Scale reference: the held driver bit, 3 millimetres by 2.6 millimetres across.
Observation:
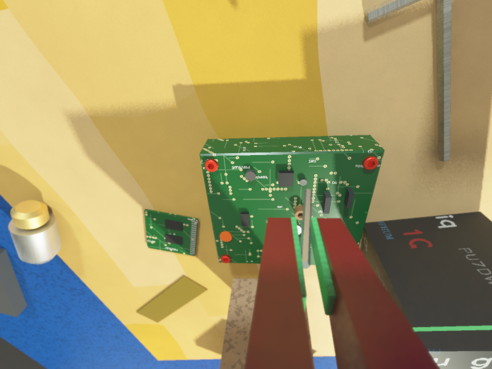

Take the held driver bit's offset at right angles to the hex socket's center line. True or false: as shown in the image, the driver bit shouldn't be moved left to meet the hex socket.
False
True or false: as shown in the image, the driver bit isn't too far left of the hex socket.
True
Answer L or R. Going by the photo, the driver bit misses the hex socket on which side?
R
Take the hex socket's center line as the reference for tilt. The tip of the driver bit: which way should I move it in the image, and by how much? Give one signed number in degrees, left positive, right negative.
9°
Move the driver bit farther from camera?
Yes
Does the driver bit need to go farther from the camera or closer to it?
Farther from the camera, by 26.7 mm.
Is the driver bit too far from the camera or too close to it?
Too close to the camera, by 26.7 mm.
